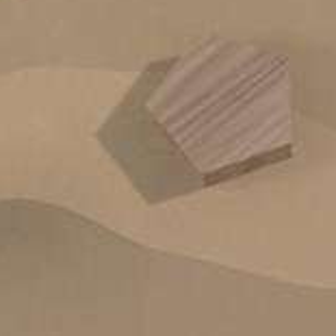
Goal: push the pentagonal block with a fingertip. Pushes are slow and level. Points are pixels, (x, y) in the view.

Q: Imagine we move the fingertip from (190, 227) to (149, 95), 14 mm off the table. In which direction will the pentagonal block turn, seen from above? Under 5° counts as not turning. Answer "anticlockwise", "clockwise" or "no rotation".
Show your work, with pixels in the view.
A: In the view, it goes mostly up.
The center of mass is at (226, 108). Projected to the push's height, it's at (225, 104).
The push's line passes left of the center of mass.
Pushing up, left of the center of mass, turns it clockwise.
Answer: clockwise
